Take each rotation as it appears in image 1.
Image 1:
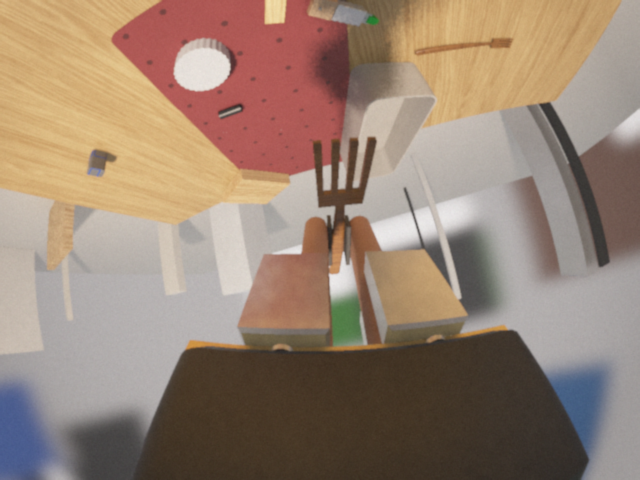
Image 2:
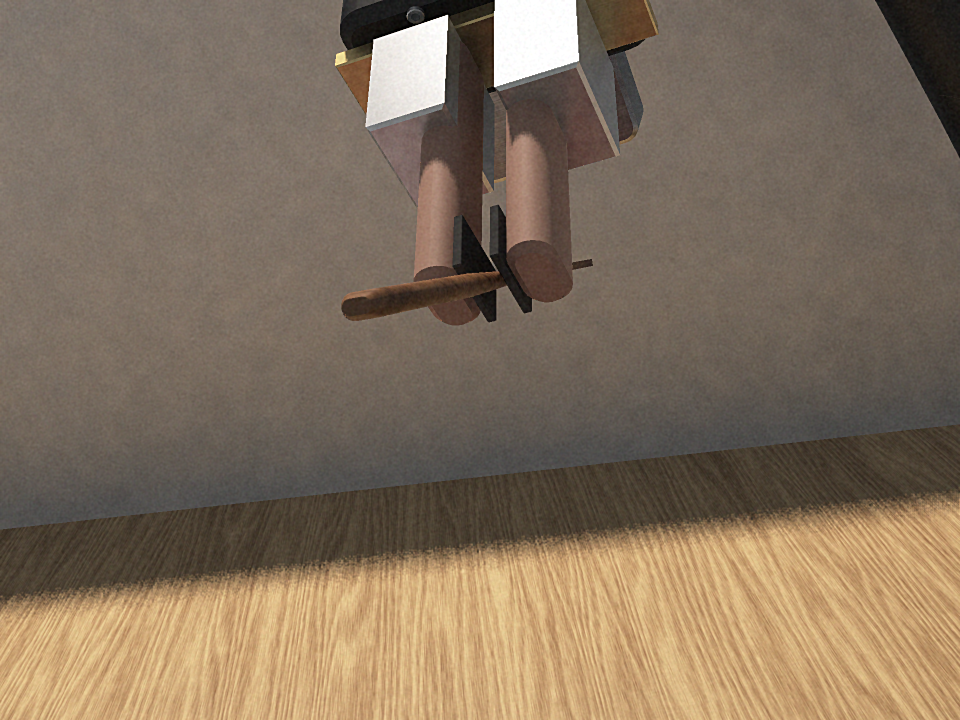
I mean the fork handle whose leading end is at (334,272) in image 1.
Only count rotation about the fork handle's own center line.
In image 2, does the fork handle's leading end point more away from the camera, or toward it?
toward

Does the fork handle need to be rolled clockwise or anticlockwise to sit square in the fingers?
clockwise

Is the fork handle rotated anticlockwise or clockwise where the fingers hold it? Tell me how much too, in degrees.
5° anticlockwise
